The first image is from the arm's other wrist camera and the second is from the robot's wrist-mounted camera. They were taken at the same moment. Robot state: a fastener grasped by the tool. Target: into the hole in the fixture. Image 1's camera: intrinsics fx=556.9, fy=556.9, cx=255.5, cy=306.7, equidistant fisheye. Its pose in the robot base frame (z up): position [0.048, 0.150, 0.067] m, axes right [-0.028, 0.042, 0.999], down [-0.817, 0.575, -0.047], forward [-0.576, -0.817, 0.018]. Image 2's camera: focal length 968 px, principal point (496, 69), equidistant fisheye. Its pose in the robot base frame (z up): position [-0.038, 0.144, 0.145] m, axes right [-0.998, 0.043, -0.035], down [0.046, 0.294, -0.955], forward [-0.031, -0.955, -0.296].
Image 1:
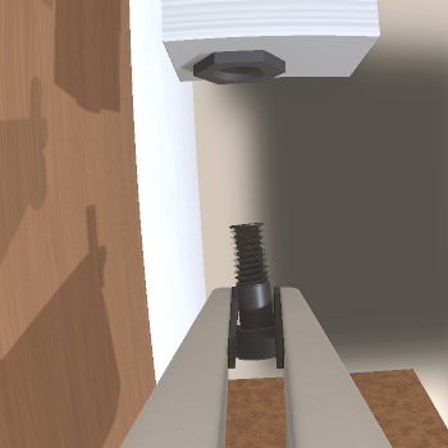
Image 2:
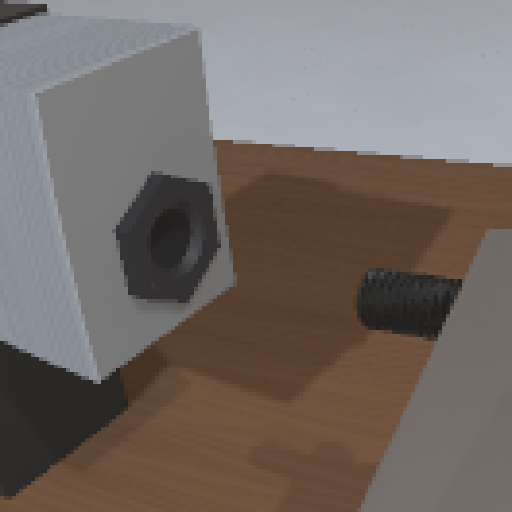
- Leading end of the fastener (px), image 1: (246, 224)
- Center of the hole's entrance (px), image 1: (239, 73)
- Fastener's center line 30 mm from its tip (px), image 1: (258, 331)
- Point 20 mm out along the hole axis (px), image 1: (242, 141)
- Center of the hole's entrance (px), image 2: (176, 240)
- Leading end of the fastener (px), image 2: (371, 297)
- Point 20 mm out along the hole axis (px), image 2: (262, 262)
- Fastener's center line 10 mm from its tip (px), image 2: (426, 307)
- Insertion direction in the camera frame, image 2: [-0.91, -0.09, 0.40]
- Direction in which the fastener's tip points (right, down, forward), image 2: [-0.90, -0.04, 0.44]
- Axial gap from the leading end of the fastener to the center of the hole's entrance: 43.3 mm
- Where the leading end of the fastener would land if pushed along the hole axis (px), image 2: (168, 245)
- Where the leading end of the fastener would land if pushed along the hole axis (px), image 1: (239, 71)
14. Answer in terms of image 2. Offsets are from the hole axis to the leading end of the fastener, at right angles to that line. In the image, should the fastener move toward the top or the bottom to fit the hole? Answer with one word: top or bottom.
top
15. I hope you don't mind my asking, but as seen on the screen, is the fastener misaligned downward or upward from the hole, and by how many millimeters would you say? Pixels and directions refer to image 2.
Downward, 1.4 mm
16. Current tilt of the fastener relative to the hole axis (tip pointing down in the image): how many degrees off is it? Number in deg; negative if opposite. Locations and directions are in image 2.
2.4
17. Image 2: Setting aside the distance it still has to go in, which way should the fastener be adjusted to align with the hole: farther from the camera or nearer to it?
Farther
